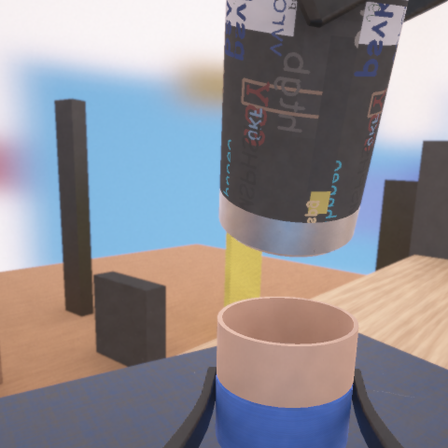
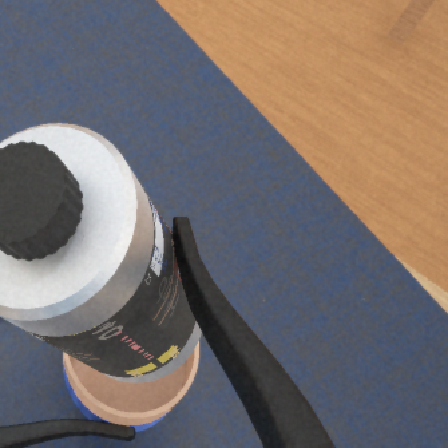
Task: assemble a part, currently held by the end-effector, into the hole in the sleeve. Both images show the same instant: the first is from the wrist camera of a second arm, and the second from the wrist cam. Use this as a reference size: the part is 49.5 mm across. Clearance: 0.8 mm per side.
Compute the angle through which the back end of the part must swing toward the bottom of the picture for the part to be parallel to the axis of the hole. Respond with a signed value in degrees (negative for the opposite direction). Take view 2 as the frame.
0
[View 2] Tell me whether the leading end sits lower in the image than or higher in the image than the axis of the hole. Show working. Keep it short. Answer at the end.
Leading end at [135, 305], hole at [130, 338]
Gap along the axis ≈ 36.7 mm
Pushed straight in, it lands at [128, 331]
Its miss has a component of 7.6 px toward the top of the picture
Scale that way ≈ 2.69 px/mm
Offset = 7.6 / 2.69 = 2.8 mm
Answer: Higher
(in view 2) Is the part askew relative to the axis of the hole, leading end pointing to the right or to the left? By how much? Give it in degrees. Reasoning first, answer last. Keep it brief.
Leading end at [135, 305]
50 mm back along its center line: [90, 261]
If it were straight, that would be at [150, 256]
The difference has a component of 60.2 px to the left
At about 3.44 px/mm, that's 60.2 / 3.44 = 17.5 mm
Its back end leans asin(17.5 / 50) = 20° that way, so its leading end points to the right
Answer: Right, 20 degrees
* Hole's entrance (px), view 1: [287, 317]
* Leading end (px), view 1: [286, 224]
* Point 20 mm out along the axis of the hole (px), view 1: [290, 267]
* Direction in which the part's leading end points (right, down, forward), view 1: [-0.10, 0.84, 0.54]
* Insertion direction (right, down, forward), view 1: [-0.05, 0.97, 0.22]
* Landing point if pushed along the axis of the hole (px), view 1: [281, 318]
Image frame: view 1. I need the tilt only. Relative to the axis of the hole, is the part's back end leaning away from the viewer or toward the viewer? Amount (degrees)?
Toward, 20 degrees
